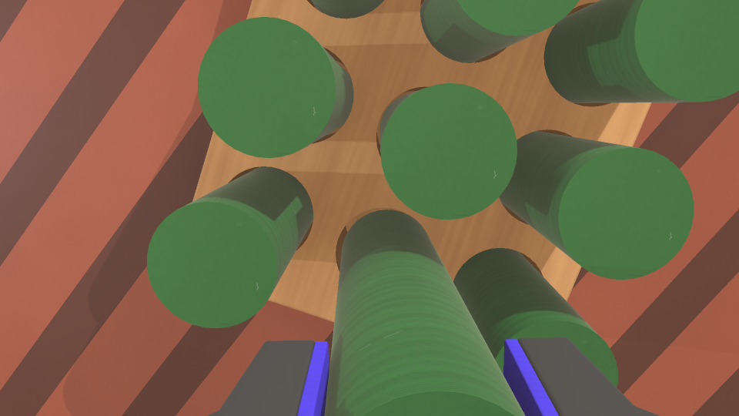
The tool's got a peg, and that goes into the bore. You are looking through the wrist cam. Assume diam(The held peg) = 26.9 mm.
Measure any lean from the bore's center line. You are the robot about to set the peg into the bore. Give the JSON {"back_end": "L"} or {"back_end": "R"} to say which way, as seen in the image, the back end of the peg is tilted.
{"back_end": "R"}
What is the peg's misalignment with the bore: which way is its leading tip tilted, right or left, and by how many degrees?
Left, 2 degrees
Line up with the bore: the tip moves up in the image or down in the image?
down
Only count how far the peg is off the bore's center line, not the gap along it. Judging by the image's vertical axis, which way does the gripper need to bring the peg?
Down
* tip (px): (386, 254)
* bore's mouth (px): (383, 254)
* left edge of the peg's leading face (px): (341, 254)
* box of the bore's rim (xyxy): [335, 207, 430, 299]
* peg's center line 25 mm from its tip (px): (391, 278)
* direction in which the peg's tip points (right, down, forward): [-0.02, -0.18, 0.98]
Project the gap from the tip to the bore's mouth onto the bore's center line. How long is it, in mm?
Unclear from nearly end-on: probably 0 to 18 mm. A side view would help.
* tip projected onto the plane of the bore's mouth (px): (386, 250)
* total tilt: 2 degrees
